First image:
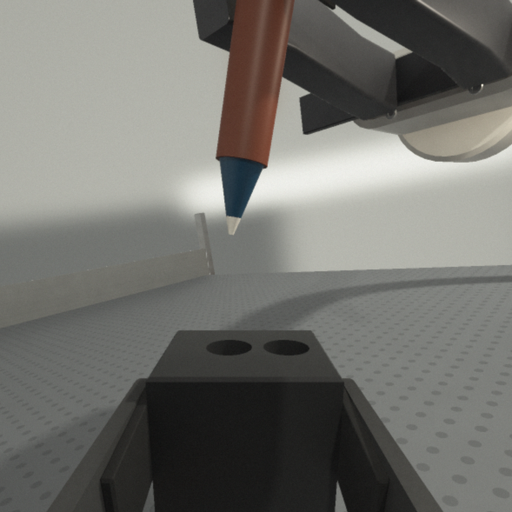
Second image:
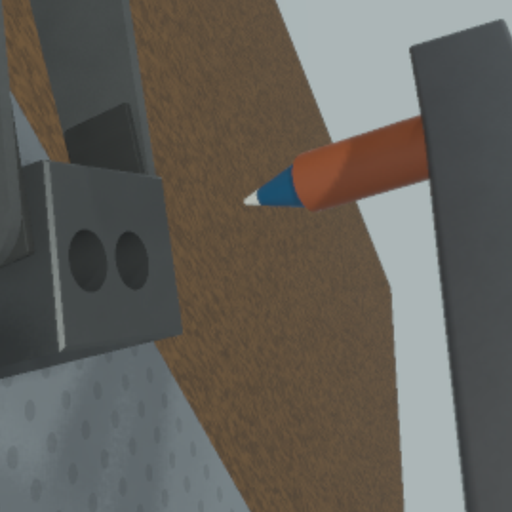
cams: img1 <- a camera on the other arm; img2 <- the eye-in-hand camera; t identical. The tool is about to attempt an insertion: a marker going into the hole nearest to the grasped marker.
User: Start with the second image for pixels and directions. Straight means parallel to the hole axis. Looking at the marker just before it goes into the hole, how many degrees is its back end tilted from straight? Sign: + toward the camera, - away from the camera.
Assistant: +9°
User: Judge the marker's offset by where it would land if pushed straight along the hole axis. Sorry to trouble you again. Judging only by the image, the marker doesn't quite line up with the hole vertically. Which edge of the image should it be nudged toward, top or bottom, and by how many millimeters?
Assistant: Bottom, 5.0 mm
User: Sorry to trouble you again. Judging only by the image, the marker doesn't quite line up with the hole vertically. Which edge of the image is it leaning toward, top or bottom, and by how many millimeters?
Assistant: Top, 5.0 mm
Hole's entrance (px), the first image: (229, 347)
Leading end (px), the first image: (230, 234)
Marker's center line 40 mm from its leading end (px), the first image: (260, 37)
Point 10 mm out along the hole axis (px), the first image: (228, 310)
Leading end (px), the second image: (246, 201)
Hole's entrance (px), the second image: (132, 260)
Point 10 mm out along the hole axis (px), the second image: (172, 248)
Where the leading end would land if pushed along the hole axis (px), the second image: (127, 236)
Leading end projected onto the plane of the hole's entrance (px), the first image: (232, 353)
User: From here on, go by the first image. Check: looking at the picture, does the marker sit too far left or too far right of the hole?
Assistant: Too far right
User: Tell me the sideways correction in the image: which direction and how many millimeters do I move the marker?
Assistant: Left, 0.7 mm
